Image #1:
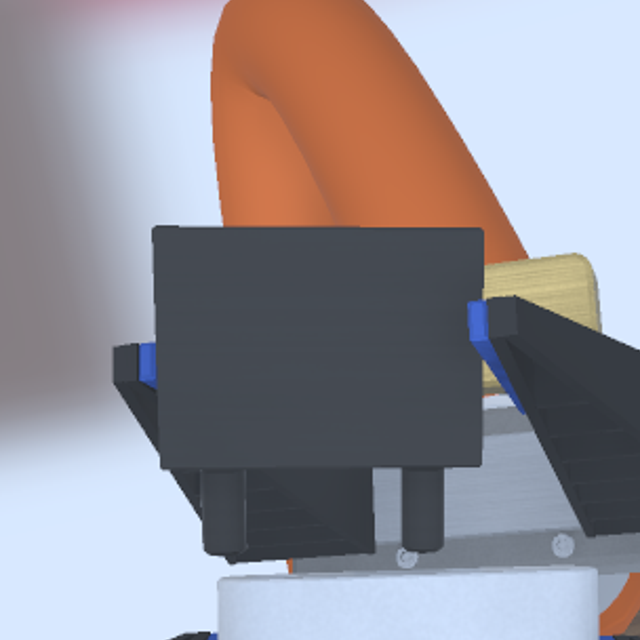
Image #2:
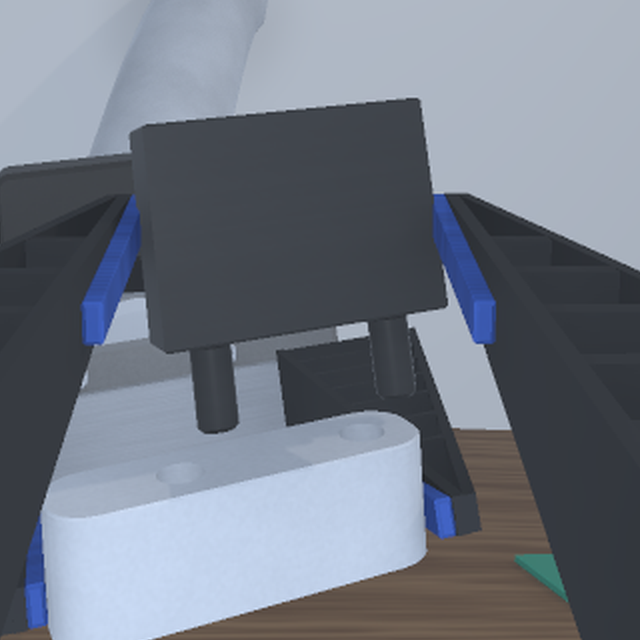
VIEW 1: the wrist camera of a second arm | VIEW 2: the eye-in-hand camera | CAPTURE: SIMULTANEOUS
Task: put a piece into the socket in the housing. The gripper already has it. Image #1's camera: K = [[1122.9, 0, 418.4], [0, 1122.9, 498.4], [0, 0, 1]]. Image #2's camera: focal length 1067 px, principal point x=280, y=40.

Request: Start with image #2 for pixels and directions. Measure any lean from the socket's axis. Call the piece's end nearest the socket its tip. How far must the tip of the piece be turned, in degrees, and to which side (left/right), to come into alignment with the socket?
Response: 3 degrees, left
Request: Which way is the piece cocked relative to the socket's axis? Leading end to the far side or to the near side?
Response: Near side
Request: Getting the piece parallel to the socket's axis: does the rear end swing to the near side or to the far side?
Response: Near side
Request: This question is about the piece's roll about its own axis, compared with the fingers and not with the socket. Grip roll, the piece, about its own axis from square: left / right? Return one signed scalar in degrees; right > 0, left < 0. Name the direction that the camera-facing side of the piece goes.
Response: 17
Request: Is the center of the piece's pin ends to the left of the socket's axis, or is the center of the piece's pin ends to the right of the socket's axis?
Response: Right
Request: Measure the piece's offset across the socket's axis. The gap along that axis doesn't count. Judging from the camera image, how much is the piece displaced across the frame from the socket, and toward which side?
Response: 5.1 mm toward the right
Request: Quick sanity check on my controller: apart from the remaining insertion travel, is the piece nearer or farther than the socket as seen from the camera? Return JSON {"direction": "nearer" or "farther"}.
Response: {"direction": "farther"}
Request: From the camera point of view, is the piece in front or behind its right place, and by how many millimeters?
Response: Behind, 4.8 mm
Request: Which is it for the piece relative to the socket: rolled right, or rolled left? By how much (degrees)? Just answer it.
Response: 5° left
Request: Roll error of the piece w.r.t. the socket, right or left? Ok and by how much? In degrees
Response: 5° left
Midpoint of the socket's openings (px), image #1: x=372, y=573
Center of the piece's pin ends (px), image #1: x=324, y=551
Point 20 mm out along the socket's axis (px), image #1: x=369, y=423
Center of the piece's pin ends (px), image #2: x=310, y=412
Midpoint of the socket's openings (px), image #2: x=274, y=452
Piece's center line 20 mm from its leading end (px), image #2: x=292, y=263
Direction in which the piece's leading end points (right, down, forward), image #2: [0.12, 0.98, -0.13]
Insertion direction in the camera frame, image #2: [0.06, 1.00, 0.02]
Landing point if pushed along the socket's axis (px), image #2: x=311, y=435
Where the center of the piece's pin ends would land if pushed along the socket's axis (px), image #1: x=325, y=575
